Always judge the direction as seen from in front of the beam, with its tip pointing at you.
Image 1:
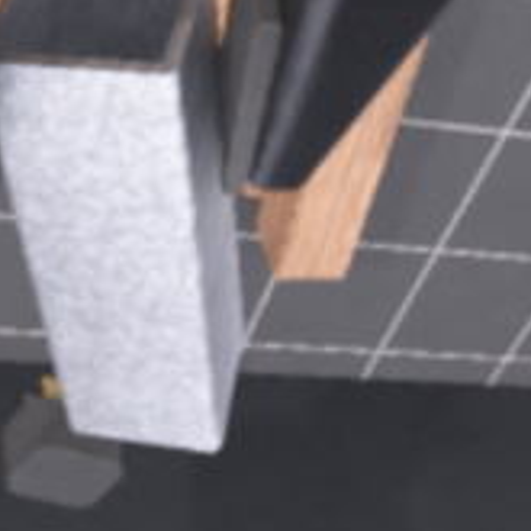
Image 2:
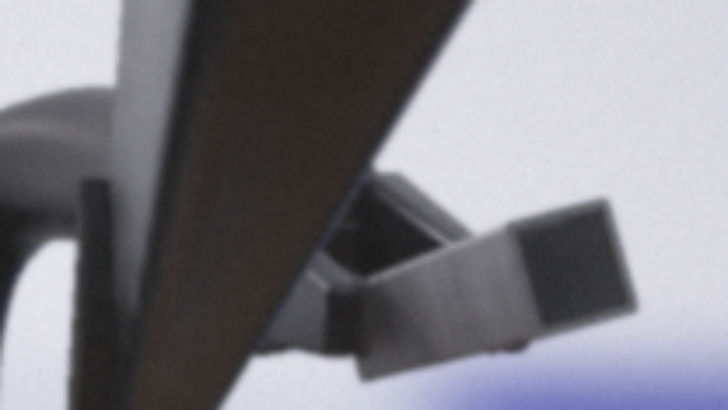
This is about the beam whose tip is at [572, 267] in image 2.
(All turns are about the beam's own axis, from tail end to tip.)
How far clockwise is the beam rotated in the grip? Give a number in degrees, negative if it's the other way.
-13
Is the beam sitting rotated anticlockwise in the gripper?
Yes
